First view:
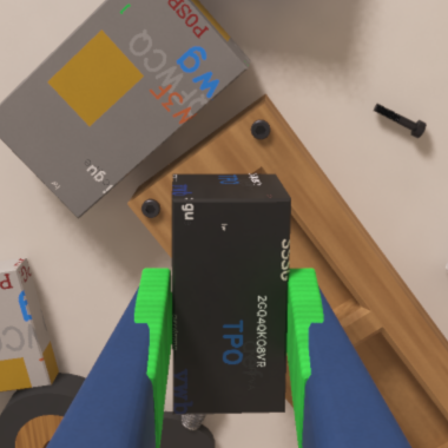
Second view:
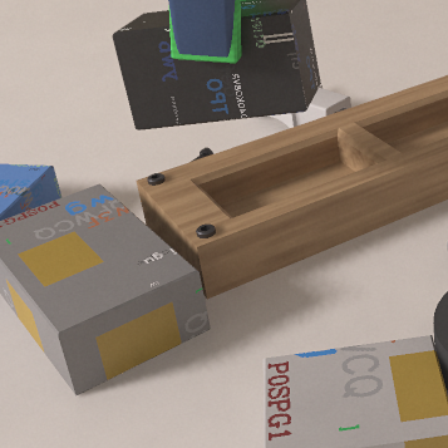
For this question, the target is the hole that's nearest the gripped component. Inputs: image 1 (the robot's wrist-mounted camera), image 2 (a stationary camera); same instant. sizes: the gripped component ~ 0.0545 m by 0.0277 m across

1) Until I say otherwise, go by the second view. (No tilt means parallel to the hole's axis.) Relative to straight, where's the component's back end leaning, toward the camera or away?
It's leaning away from the camera.
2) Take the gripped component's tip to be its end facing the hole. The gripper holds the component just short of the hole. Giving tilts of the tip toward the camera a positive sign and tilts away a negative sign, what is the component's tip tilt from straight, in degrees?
+8°
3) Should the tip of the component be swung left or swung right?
It should be swung left.
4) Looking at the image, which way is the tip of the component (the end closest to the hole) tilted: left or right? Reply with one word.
right
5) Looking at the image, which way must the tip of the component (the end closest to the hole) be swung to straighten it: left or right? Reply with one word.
left
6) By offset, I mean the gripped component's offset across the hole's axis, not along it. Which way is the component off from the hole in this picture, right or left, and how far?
Left, 15.6 mm
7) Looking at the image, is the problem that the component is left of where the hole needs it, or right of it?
It's left of it.
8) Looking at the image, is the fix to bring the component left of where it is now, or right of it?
The fix is to bring it right.
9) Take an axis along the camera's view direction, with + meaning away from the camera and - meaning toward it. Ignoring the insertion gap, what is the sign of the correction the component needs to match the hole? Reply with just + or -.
+
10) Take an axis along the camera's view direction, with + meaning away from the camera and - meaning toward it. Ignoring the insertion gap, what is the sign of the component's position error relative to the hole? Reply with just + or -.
-
